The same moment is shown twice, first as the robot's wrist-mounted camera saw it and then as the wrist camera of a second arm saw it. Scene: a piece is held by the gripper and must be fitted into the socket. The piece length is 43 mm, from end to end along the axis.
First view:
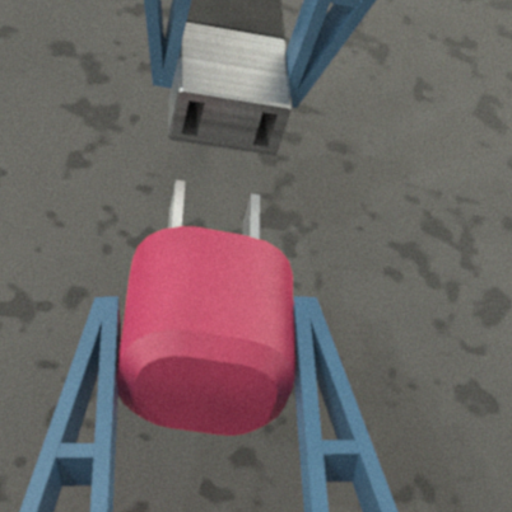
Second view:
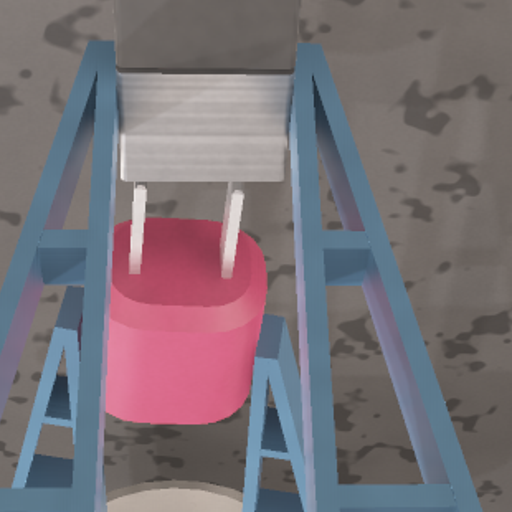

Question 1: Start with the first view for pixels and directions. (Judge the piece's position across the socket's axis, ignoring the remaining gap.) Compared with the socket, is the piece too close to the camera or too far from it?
Too far
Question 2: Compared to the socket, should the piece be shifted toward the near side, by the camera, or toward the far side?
Toward the near side, 6.1 mm.
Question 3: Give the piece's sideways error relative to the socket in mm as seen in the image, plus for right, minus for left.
-2.9 mm
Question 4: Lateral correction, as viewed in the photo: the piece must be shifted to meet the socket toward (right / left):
Right
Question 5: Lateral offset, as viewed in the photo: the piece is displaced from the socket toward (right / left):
Left
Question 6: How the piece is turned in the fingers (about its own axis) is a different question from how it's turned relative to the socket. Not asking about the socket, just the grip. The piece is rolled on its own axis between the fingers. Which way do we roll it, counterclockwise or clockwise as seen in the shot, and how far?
Counterclockwise, 10°
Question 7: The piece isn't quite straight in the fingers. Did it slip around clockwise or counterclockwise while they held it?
It slipped around clockwise, 10 degrees.
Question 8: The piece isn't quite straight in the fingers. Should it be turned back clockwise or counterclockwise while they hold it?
It should be turned back counterclockwise, 10 degrees.
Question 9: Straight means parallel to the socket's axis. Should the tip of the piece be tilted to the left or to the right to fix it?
The tip should be tilted to the left.
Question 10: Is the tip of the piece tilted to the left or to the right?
The tip is tilted to the right.
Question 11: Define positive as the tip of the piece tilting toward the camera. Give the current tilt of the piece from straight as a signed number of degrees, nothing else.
-5
